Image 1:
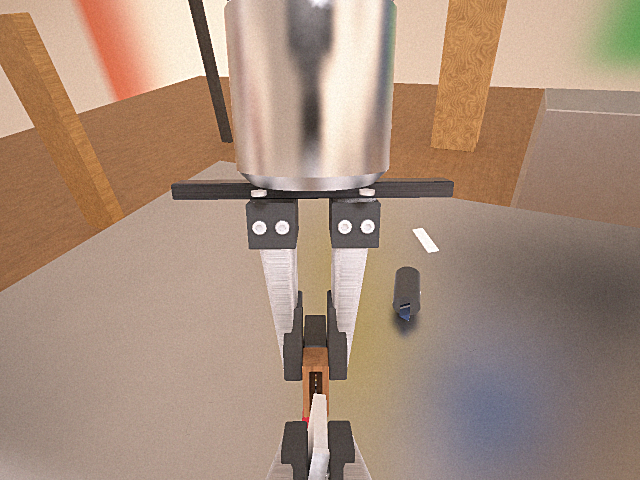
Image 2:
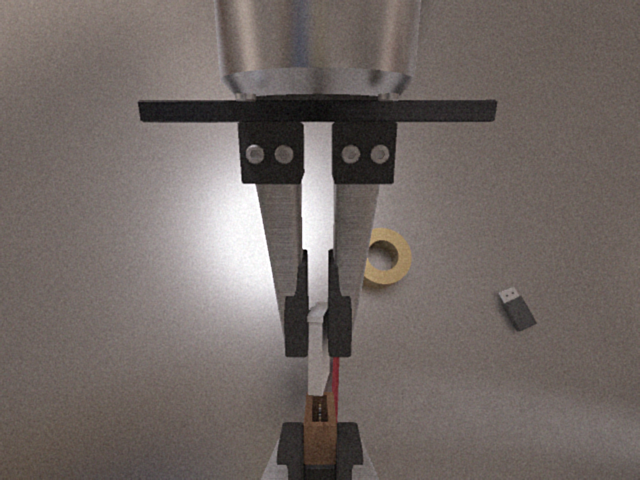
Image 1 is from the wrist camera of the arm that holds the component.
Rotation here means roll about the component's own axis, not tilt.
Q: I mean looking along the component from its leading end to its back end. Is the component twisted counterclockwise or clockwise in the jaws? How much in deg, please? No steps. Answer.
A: 9 deg counterclockwise

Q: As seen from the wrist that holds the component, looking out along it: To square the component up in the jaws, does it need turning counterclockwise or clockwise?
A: Counterclockwise

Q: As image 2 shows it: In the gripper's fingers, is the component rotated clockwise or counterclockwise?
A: Clockwise

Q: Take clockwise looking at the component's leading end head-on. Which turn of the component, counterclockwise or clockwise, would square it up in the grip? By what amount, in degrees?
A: 9 deg clockwise
